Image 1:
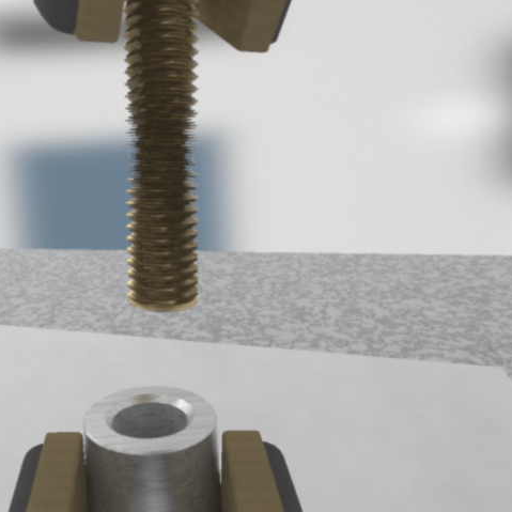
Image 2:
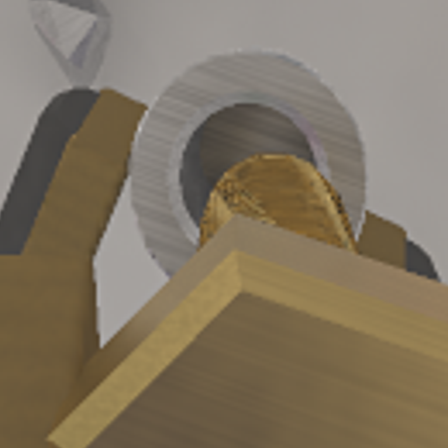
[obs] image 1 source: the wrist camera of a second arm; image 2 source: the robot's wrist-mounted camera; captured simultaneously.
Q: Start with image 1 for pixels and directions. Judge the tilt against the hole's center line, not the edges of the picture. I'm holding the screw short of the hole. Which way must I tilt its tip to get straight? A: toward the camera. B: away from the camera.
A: A

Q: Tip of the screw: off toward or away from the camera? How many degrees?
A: Away, 4°

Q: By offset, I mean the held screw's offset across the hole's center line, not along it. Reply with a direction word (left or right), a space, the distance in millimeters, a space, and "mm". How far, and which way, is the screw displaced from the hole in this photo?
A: right 4.4 mm

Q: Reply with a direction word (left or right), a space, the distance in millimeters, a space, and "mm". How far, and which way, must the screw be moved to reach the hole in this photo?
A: left 4.4 mm

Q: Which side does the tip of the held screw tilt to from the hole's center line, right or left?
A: Left

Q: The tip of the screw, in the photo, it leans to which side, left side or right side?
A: left

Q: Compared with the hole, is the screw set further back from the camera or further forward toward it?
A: Further forward

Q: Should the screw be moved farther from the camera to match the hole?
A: Yes
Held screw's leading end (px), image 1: (162, 301)
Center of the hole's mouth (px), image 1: (149, 414)
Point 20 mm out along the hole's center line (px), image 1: (144, 325)
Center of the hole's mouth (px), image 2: (248, 177)
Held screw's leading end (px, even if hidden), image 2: (275, 230)
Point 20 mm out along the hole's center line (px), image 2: (244, 193)
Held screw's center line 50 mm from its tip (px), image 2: (283, 365)
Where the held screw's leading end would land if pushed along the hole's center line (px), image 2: (276, 205)
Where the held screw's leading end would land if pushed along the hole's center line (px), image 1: (169, 416)
